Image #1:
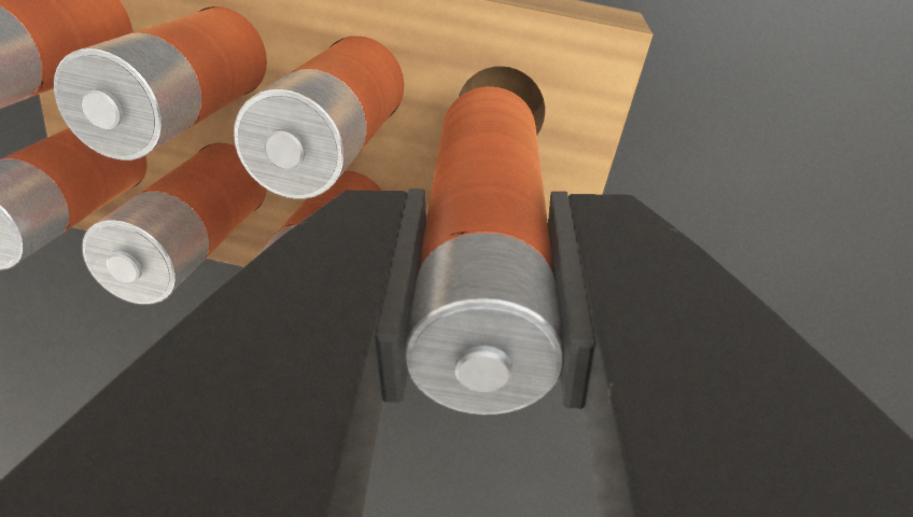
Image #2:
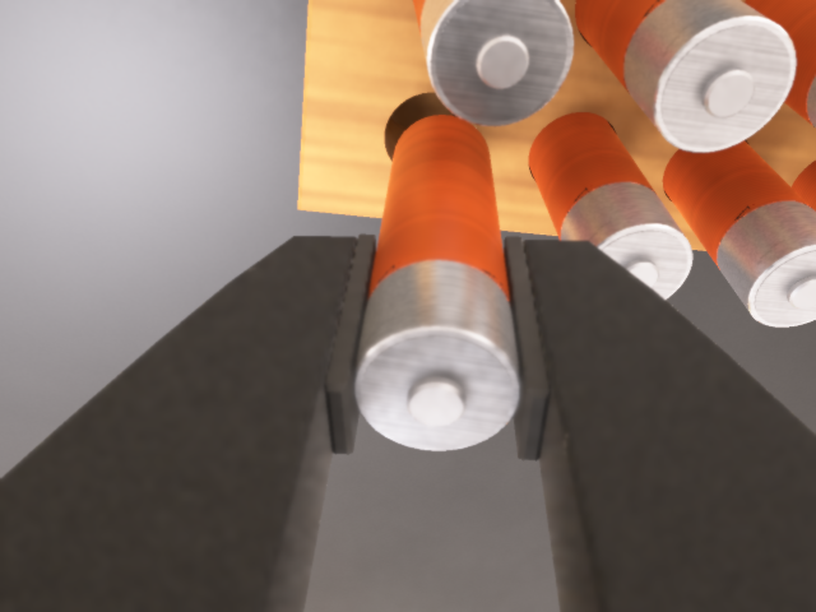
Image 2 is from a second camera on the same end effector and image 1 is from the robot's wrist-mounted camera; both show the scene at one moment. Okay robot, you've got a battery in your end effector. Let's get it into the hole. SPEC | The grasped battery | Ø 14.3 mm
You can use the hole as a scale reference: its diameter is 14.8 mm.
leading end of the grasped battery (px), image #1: (488, 130)
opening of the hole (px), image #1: (500, 111)
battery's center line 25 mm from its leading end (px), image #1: (486, 216)
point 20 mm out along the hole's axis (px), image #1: (486, 154)
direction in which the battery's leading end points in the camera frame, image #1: [0.05, -0.58, 0.81]
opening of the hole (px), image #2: (430, 137)
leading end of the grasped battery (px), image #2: (441, 161)
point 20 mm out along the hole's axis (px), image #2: (442, 204)
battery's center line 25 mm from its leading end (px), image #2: (439, 246)
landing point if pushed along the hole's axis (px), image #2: (436, 135)
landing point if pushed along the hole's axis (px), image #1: (494, 113)
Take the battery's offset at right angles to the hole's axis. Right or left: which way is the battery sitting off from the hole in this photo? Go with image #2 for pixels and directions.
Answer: right
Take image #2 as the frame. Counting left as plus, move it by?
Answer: 1.0 mm
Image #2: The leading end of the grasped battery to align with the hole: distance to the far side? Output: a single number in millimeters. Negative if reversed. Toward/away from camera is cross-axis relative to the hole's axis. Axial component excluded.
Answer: 0.2
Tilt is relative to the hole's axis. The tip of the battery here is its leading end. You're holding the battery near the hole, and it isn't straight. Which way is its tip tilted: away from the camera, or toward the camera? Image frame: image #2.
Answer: away
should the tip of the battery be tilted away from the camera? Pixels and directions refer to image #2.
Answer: no
